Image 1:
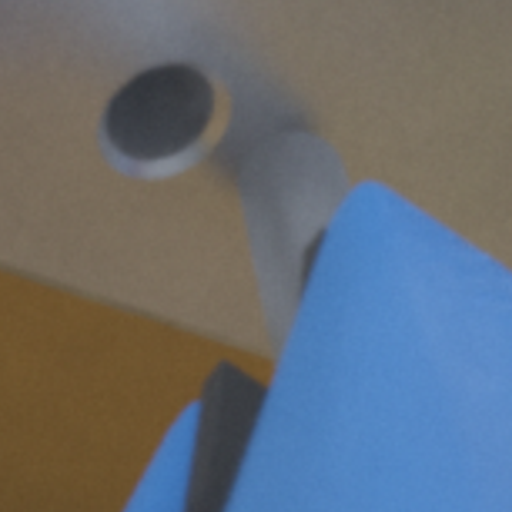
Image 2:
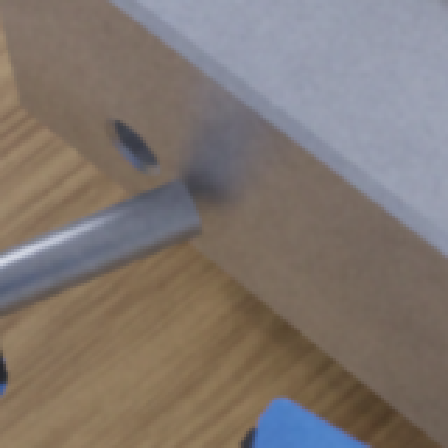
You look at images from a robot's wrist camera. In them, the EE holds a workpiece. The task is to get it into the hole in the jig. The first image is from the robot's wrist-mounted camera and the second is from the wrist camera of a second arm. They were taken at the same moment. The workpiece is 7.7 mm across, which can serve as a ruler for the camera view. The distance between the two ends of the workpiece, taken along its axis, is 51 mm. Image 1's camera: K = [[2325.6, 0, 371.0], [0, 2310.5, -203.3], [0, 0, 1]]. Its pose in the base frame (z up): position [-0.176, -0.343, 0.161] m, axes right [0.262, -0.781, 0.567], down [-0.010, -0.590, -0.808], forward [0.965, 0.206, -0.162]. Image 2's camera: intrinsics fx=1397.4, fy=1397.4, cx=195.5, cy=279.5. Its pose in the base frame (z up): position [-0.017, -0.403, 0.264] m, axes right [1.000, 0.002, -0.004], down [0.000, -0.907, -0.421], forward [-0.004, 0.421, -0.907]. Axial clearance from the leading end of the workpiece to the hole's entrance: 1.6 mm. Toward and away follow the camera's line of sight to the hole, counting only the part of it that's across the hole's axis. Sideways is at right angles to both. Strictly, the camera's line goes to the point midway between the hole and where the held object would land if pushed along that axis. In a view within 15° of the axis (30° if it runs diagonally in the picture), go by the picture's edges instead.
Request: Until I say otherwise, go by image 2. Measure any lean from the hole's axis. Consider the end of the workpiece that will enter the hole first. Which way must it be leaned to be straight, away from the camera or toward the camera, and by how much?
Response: Away from the camera, 6°
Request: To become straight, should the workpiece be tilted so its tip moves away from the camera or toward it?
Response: It should be tilted so its tip moves away from the camera.
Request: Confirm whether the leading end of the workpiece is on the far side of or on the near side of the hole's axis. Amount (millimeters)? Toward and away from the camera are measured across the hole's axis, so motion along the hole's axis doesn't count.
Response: 4.0 mm to the near side
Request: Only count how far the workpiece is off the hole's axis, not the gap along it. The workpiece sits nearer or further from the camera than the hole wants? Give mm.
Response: Nearer, 4.0 mm.
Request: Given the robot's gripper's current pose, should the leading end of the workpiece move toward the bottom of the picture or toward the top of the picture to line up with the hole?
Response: Up
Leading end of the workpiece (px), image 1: (291, 181)
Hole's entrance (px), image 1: (165, 120)
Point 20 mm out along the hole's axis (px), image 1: (273, 299)
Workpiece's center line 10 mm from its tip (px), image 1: (307, 239)
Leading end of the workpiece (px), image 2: (187, 207)
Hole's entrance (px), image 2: (131, 147)
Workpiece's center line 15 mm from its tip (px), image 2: (78, 252)
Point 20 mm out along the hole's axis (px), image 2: (21, 252)
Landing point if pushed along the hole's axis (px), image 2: (196, 199)
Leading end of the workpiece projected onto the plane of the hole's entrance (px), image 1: (283, 168)
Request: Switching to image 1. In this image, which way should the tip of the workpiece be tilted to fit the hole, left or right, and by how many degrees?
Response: Left, 8 degrees
